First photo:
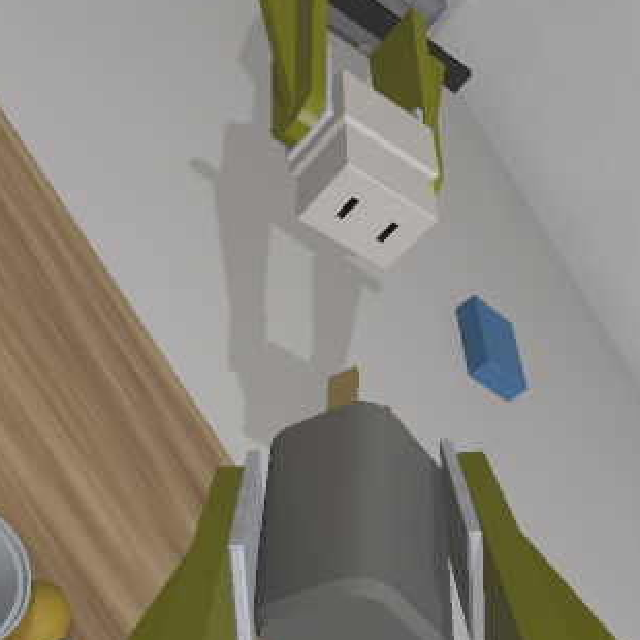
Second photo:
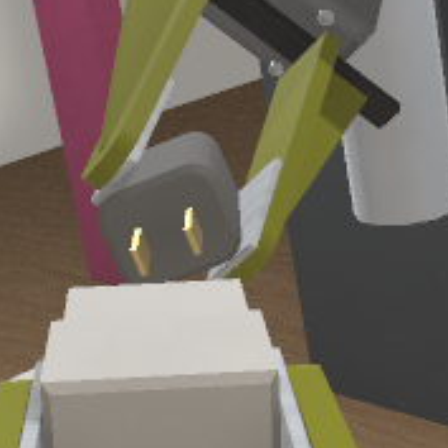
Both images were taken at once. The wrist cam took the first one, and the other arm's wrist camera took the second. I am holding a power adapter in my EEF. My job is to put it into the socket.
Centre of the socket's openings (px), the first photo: [367, 220]
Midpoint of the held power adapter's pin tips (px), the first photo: [360, 391]
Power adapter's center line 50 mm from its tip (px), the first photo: [354, 612]
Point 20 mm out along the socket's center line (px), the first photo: [371, 273]
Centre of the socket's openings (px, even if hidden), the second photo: [157, 340]
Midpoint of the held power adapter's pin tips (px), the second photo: [165, 253]
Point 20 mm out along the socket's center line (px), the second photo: [155, 300]
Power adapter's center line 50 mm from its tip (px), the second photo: [173, 194]
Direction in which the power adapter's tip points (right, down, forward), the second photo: [-0.06, 0.22, -0.97]
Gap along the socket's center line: 56 mm
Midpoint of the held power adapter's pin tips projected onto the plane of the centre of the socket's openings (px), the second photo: [174, 353]
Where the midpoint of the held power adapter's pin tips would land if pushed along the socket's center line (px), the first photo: [352, 221]
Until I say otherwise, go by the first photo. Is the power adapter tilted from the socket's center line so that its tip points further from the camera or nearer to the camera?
Further
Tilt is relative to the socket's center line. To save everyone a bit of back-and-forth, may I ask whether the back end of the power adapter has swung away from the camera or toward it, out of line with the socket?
Toward
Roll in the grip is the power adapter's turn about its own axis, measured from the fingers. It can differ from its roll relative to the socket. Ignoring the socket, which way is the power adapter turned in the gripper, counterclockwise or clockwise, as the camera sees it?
It's turned counterclockwise in the gripper.
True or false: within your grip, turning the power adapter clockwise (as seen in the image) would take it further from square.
False
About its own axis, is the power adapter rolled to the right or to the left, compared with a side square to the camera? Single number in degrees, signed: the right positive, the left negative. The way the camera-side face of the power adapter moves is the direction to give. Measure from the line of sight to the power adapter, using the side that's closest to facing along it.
-32.7
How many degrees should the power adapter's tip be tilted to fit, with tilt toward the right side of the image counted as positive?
-3.1°
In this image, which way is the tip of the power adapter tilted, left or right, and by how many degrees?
Right, 3.1 degrees
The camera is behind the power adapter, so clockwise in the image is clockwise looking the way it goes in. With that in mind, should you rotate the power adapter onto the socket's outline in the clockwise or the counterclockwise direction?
Rotate it in the counterclockwise direction.
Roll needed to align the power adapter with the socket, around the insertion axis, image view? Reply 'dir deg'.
ccw 20.0
